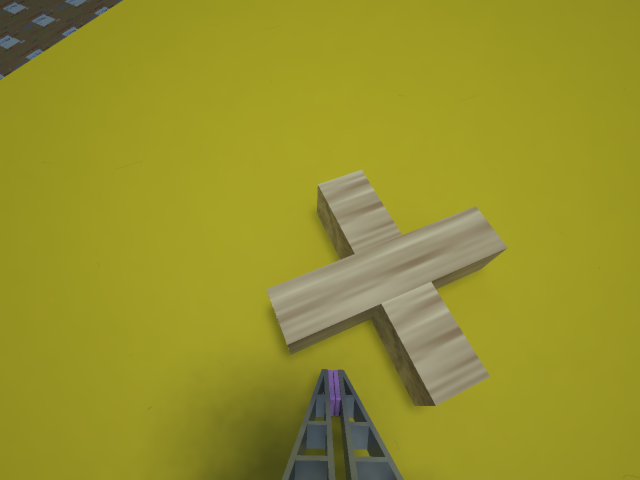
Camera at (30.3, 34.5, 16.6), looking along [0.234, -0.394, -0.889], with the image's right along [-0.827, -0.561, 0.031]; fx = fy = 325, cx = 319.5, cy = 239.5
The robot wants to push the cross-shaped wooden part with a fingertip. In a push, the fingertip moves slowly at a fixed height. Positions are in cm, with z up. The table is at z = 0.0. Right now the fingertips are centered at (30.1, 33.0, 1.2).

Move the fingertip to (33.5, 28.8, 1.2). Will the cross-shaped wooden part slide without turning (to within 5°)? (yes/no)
no

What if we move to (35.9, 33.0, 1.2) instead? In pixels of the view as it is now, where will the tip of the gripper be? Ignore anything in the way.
(231, 304)
